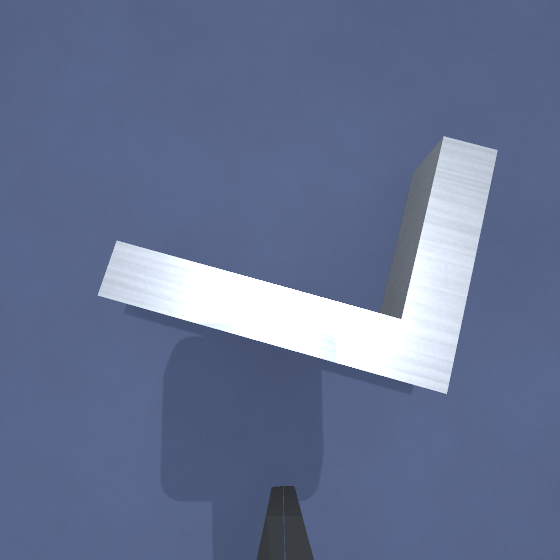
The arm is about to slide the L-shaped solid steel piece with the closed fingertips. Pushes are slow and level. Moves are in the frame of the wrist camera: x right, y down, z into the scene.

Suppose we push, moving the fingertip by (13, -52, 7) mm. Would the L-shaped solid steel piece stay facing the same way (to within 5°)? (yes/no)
yes

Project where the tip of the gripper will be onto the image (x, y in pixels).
(323, 311)

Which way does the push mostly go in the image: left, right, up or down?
up

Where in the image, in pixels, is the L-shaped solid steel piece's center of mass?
(334, 289)

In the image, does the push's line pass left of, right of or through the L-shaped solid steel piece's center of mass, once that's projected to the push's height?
Through it

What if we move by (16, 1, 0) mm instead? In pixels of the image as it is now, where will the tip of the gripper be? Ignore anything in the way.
(338, 493)
